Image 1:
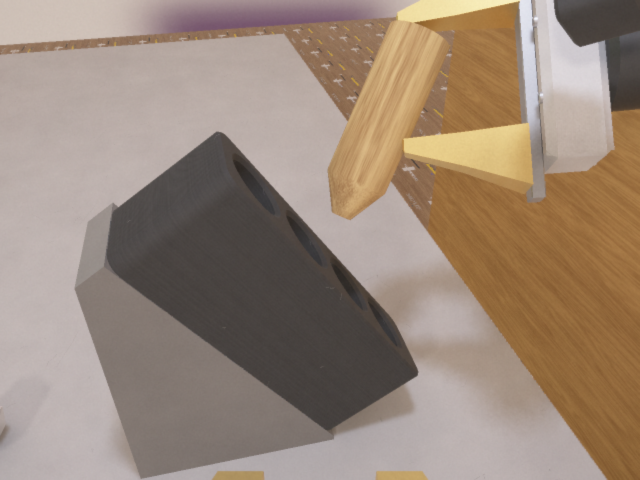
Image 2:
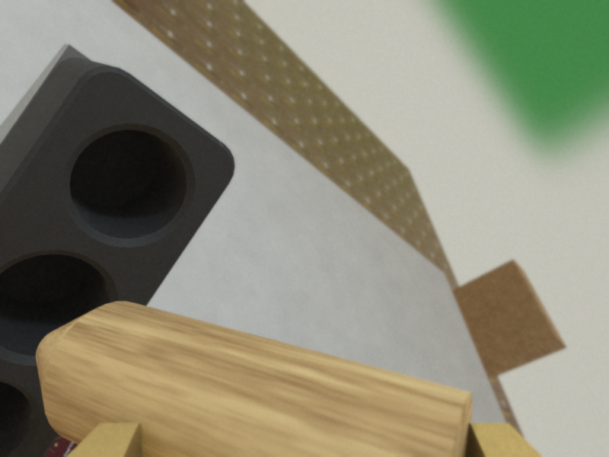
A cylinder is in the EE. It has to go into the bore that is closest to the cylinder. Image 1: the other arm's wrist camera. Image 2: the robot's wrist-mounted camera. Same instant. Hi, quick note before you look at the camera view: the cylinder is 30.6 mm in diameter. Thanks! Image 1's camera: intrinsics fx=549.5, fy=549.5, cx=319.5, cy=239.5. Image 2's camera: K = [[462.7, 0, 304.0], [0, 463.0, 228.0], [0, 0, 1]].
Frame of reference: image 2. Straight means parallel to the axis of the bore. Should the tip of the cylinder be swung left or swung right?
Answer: It should be swung right.

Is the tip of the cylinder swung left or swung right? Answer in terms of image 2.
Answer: It's swung left.

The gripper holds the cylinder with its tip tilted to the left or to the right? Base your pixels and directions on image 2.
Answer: The tip is tilted to the left.

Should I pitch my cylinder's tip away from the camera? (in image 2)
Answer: No.

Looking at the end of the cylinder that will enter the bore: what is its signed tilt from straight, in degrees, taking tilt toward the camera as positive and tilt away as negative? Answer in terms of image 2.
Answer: -6°

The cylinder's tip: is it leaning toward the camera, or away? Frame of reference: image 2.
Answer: away
